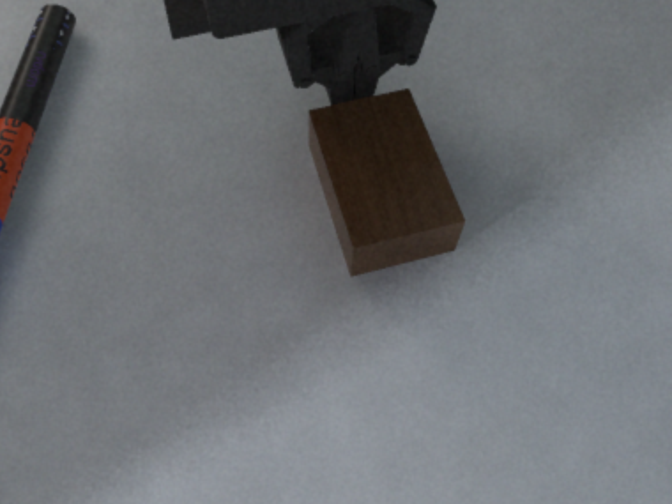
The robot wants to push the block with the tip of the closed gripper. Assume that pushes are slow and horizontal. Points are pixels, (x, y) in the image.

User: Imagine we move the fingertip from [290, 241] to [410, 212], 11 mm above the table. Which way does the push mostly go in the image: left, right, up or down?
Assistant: right

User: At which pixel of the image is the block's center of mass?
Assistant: [380, 179]

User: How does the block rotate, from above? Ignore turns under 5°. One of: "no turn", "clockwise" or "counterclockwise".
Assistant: counterclockwise
